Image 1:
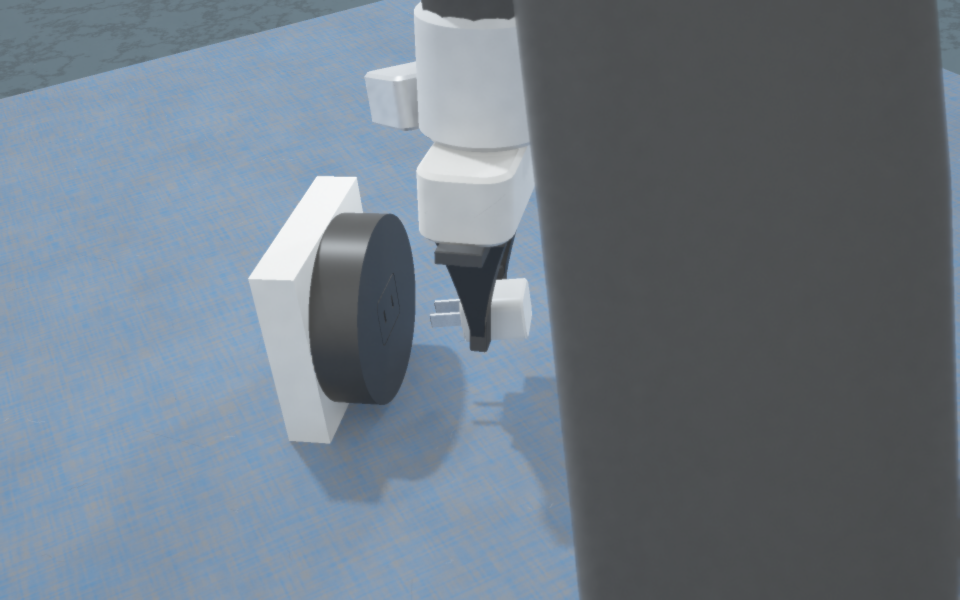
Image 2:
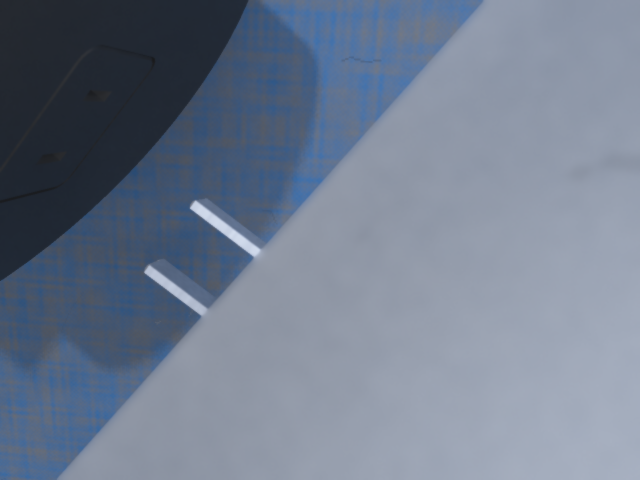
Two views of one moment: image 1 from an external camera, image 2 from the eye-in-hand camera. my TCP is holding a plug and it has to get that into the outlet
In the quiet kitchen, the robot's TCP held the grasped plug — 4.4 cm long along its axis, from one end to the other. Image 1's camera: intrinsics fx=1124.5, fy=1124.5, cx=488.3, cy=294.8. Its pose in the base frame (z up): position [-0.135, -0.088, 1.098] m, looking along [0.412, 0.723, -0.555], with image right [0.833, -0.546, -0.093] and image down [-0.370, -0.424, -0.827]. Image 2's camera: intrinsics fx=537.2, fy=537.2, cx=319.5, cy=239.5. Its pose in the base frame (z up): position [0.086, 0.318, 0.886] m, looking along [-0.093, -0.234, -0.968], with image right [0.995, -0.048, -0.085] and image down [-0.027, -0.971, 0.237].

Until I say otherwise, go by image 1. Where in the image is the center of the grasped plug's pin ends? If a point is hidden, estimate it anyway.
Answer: (432, 313)

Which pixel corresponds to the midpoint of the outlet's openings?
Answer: (388, 309)

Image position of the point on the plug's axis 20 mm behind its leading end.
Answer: (475, 311)

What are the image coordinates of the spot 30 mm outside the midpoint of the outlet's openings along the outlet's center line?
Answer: (450, 311)

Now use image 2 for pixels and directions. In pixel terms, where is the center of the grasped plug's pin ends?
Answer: (174, 233)

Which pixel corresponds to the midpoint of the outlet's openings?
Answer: (74, 127)

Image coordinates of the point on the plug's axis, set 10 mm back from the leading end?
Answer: (224, 270)

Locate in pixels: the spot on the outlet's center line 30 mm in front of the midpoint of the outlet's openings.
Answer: (220, 255)

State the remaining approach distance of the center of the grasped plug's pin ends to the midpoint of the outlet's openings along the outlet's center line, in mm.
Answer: 22.2 mm

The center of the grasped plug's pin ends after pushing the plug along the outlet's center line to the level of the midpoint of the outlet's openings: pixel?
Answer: (66, 139)

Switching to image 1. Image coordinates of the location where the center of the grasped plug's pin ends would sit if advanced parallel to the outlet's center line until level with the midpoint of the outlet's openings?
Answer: (387, 312)

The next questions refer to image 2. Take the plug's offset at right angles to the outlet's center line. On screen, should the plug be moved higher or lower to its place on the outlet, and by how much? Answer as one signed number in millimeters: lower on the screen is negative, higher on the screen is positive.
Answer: +2.2 mm

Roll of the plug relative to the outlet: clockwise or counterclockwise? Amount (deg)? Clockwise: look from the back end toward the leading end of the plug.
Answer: 5.6 deg clockwise

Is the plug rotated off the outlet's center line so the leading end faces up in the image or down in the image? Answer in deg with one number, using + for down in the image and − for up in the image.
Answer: 3.9

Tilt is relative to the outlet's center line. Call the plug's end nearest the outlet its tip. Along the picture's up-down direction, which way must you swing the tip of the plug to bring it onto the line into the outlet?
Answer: Upward

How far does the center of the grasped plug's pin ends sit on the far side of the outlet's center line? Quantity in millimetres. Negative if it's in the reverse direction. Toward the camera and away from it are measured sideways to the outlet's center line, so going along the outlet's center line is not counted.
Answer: 1.0

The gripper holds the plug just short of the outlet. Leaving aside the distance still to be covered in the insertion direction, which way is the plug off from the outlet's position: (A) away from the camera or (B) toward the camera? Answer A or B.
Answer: A

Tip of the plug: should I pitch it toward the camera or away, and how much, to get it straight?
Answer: Toward, 5.1°

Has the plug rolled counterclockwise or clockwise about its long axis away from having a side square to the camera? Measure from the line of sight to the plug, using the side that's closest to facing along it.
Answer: Counterclockwise

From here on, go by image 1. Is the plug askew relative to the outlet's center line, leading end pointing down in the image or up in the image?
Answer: Down

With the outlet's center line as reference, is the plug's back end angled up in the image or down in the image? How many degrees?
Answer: 5.8 deg up
